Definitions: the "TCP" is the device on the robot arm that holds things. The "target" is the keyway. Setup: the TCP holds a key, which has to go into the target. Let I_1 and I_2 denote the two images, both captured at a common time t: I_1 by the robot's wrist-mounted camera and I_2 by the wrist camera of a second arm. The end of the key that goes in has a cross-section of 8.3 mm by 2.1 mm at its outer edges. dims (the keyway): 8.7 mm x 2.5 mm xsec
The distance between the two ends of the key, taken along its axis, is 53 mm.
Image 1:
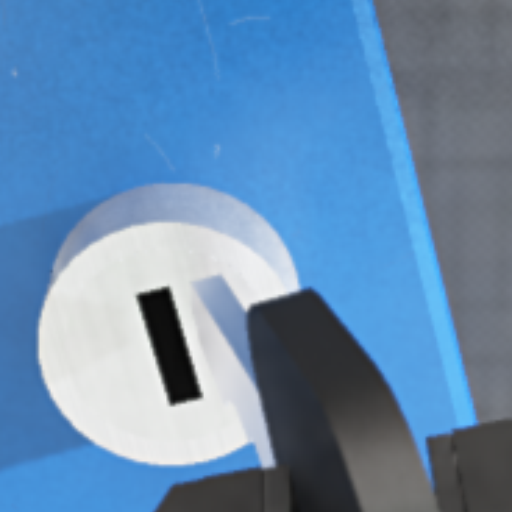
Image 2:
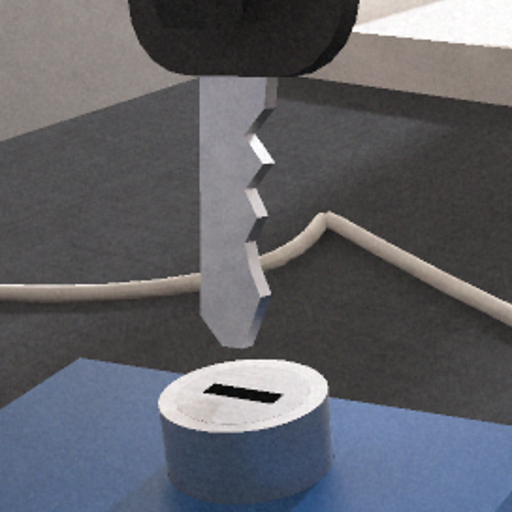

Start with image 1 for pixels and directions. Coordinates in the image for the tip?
[210, 322]
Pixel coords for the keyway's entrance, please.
[169, 346]
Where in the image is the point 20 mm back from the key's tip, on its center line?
[276, 429]
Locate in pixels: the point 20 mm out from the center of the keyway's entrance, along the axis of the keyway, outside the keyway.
[156, 478]
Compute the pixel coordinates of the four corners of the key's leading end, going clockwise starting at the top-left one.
[191, 309], [221, 300], [230, 335], [199, 343]
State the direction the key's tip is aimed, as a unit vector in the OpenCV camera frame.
[-0.21, -0.31, 0.93]
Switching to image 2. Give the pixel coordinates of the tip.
[237, 345]
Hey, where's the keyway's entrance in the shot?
[242, 393]
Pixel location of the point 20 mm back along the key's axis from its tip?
[238, 153]
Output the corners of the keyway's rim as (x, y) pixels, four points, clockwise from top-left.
[202, 393], [214, 383], [284, 394], [272, 404]
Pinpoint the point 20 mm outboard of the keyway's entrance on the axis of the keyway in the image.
[222, 210]
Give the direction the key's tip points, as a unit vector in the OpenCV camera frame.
[-0.01, 0.96, 0.29]
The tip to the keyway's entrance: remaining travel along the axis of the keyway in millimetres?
3.7 mm
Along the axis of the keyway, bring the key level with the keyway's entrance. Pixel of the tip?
[240, 377]
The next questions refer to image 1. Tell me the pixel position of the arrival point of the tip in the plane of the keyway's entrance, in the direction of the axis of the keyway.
[211, 301]
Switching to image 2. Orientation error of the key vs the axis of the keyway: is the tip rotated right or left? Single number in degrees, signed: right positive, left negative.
-6
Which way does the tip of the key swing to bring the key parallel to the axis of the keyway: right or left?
Right
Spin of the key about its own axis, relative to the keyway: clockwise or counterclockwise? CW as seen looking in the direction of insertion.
Clockwise
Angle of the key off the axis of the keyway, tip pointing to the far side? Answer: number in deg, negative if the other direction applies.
-11
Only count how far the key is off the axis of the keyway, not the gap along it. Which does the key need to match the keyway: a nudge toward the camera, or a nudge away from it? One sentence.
It needs a nudge toward the camera.
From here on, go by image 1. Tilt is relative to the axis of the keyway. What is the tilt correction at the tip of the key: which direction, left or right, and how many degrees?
Right, 12°
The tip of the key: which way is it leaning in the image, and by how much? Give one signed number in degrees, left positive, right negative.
12°
